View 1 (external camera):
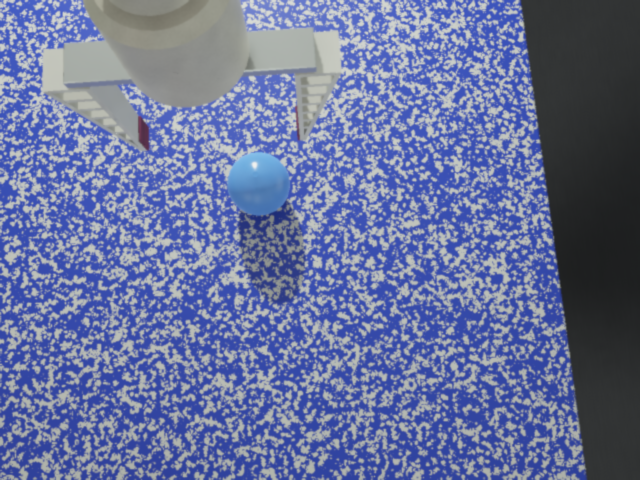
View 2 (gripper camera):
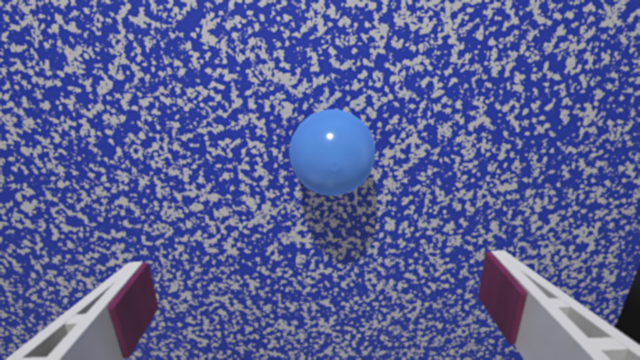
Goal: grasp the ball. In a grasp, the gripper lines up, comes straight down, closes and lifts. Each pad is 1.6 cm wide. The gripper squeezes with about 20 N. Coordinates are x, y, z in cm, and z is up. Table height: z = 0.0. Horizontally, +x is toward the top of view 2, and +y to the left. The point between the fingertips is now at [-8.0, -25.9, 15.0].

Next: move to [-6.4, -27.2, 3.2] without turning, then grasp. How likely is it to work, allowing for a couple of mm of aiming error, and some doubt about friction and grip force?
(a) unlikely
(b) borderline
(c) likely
c
